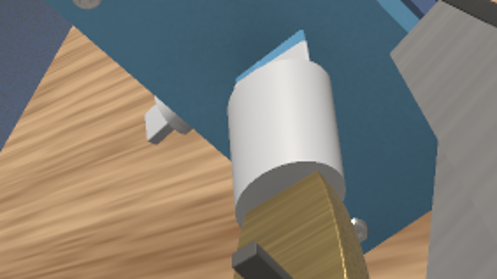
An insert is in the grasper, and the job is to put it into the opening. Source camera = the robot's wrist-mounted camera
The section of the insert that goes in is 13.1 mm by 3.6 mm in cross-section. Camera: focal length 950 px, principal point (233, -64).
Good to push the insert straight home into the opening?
No. Roll the insert 5° counterclockwise, as seen from its rear end. Then slide it straight in.

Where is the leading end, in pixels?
(276, 69)

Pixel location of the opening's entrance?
(275, 62)

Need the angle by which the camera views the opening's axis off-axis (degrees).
34°

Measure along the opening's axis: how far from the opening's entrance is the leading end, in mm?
2 mm

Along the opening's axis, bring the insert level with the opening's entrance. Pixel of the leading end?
(275, 62)

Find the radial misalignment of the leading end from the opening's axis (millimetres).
0 mm
